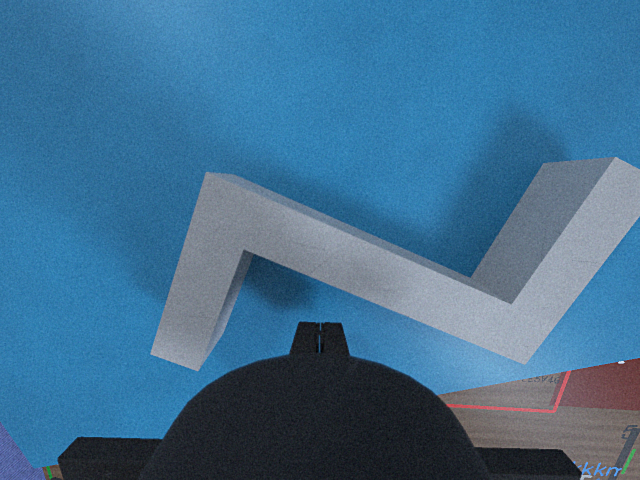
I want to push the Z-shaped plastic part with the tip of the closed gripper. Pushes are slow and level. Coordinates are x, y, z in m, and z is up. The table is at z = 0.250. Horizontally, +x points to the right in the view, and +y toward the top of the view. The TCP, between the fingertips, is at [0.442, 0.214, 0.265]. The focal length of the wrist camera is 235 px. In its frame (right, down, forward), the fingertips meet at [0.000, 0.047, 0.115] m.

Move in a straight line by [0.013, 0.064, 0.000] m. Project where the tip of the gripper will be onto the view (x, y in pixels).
[351, 204]

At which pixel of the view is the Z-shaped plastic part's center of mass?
[373, 265]

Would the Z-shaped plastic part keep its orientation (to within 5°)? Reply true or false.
false

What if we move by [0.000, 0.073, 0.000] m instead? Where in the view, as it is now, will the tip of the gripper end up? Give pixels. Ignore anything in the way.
[319, 182]

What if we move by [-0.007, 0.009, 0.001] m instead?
[305, 321]
